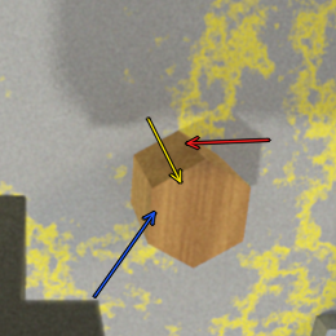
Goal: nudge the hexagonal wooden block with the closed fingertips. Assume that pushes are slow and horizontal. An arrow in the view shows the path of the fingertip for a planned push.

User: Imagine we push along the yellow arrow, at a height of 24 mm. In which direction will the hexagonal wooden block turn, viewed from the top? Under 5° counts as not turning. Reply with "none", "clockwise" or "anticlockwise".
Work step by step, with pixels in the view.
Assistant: The push goes from (148, 118) to (180, 181).
In the view, it goes mostly down.
The center of mass is at (186, 195). Projected to the push's height, it's at (189, 200).
The push's line passes through the center of mass.
Pushing down, through the center of mass, slides it with almost no turn.
Answer: none
